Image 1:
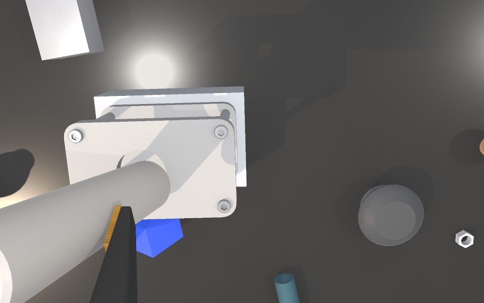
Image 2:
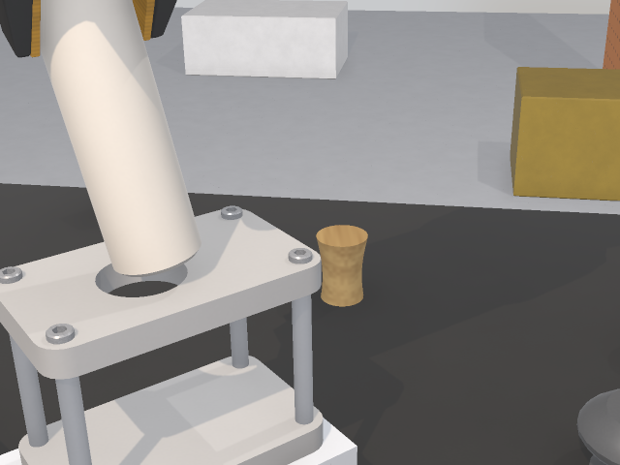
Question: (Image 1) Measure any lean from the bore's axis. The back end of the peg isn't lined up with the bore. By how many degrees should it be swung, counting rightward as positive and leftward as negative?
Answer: +8°
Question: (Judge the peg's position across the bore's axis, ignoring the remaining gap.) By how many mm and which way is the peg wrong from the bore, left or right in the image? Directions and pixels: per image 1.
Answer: 3.4 mm right
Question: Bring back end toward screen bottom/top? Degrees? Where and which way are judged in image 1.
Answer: Toward screen bottom, 8°
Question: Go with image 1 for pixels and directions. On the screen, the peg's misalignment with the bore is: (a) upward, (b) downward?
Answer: (b) downward
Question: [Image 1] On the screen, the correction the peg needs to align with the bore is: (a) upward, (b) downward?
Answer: (a) upward
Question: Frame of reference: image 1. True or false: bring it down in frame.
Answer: False
